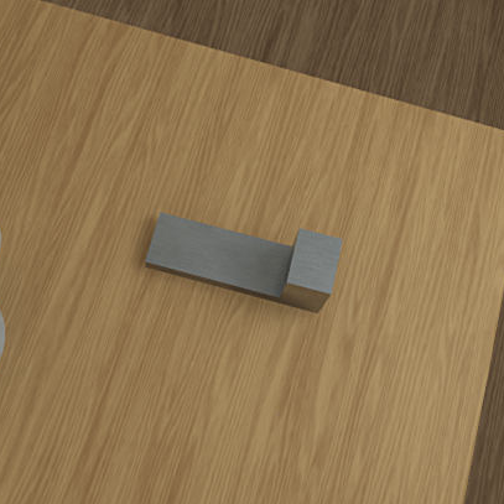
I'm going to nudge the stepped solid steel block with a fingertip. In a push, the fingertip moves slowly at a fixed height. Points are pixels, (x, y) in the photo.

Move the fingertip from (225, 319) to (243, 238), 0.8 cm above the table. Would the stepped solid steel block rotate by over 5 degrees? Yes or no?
Yes
